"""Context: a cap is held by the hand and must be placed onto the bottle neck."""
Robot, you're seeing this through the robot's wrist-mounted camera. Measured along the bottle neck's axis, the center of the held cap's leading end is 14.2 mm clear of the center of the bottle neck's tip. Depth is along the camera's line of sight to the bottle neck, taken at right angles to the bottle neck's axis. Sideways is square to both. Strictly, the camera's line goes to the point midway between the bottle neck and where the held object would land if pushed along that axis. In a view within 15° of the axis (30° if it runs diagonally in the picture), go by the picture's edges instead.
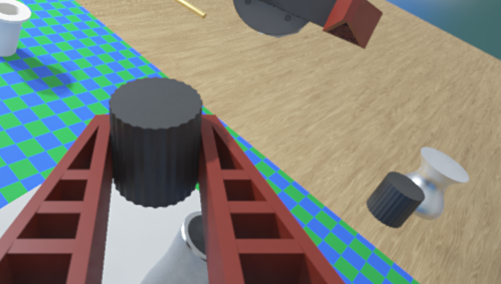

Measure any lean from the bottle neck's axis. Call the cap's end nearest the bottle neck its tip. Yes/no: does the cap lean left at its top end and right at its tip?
yes
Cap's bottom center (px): (155, 176)
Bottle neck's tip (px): (212, 236)
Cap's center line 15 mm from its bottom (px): (155, 129)
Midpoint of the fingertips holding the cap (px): (155, 137)
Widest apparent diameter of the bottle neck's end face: 67 px
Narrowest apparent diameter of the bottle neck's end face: 45 px
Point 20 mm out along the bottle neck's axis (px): (241, 186)
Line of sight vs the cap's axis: 47.6°
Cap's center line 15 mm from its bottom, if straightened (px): (175, 133)
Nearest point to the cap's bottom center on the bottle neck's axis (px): (232, 201)
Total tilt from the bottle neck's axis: 19.1°
